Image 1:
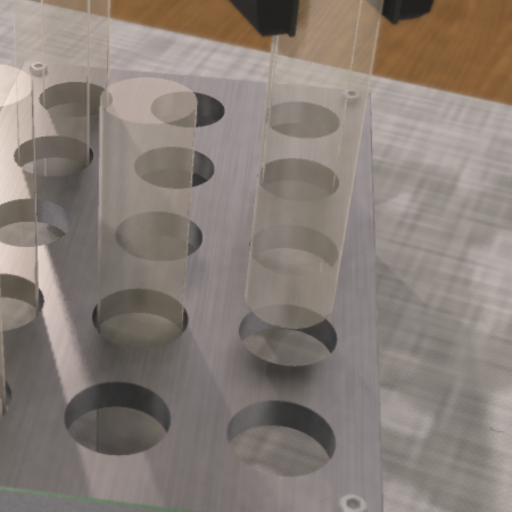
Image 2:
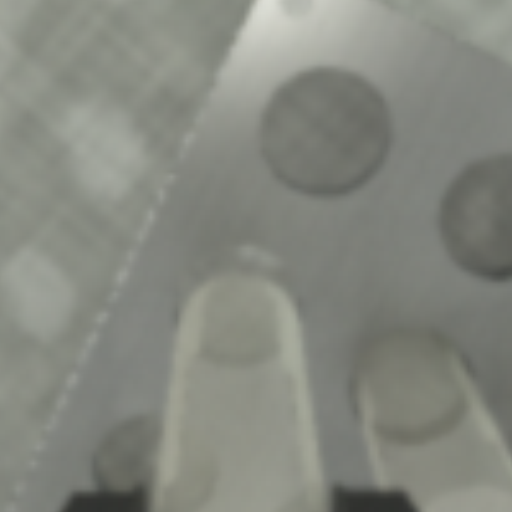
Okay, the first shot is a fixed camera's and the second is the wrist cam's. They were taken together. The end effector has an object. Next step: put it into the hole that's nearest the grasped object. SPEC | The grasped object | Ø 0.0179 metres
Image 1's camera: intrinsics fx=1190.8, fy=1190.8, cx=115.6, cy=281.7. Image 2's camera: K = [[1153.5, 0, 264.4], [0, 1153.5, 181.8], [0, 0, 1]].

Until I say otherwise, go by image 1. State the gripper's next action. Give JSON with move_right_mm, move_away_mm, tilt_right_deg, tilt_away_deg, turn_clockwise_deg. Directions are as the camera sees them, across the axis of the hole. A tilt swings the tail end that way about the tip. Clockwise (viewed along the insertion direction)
{"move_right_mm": 0.7, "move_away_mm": -0.8, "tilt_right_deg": 0, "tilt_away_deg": 0, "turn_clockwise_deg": 0}
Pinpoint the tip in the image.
(288, 303)
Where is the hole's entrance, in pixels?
(287, 334)
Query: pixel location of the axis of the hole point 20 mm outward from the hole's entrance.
(298, 255)
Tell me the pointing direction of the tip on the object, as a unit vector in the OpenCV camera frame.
[-0.02, 0.80, 0.60]
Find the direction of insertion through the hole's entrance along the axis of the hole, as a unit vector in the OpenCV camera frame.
[-0.02, 0.80, 0.60]
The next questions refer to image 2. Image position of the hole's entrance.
(237, 307)
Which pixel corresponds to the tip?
(239, 329)
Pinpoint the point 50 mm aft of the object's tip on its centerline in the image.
(239, 484)
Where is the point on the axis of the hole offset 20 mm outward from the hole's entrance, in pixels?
(237, 353)
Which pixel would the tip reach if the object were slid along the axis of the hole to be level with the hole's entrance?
(239, 313)
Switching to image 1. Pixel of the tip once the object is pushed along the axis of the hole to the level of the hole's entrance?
(284, 331)
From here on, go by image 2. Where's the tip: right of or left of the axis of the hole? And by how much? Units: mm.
right, 0.3 mm
